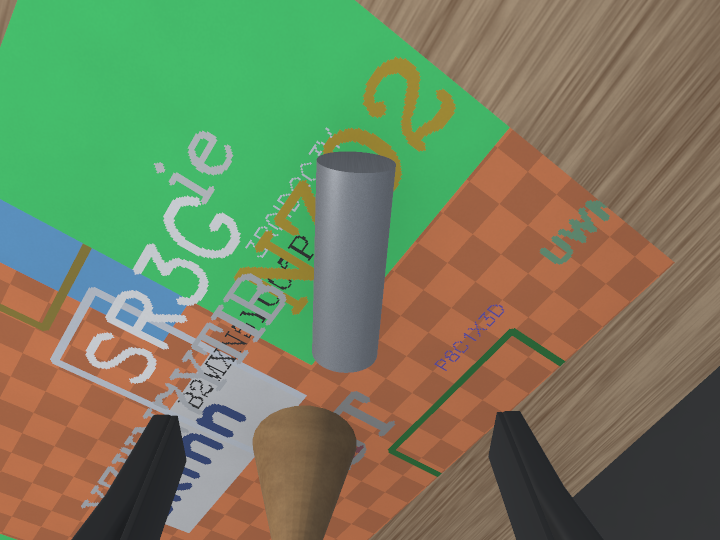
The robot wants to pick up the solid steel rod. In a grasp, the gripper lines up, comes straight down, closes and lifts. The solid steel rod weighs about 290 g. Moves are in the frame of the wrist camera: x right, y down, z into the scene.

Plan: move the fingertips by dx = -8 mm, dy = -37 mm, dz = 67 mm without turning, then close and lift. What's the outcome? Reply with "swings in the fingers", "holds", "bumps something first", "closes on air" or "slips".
holds
